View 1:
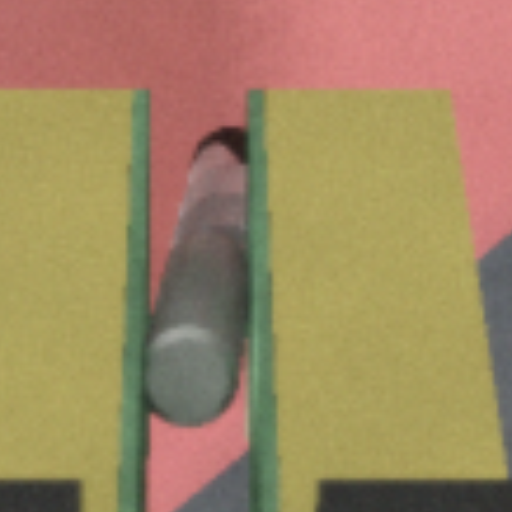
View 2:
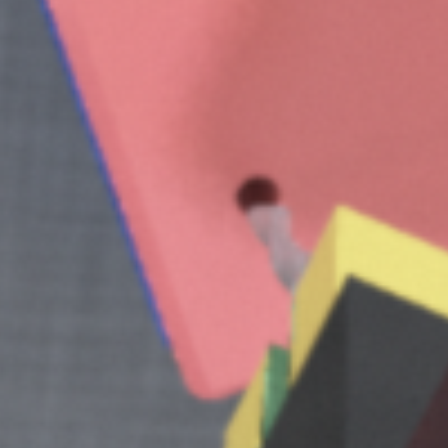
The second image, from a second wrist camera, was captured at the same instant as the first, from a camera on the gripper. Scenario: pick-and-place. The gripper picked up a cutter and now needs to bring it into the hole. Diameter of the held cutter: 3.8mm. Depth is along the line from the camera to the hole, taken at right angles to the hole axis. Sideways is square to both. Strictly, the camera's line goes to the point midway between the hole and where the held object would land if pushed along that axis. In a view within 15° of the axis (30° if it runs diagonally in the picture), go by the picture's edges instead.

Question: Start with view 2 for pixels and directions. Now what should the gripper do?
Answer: It's lined up and straight, so push it straight in.
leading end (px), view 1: (227, 178)
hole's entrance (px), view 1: (231, 167)
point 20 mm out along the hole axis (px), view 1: (220, 228)
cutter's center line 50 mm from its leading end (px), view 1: (190, 366)
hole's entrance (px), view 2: (258, 196)
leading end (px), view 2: (267, 213)
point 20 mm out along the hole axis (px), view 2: (307, 292)
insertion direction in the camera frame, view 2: [-0.24, -0.47, 0.85]
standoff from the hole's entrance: 4.0 mm
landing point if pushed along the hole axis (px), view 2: (258, 195)
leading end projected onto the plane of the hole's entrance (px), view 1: (229, 167)
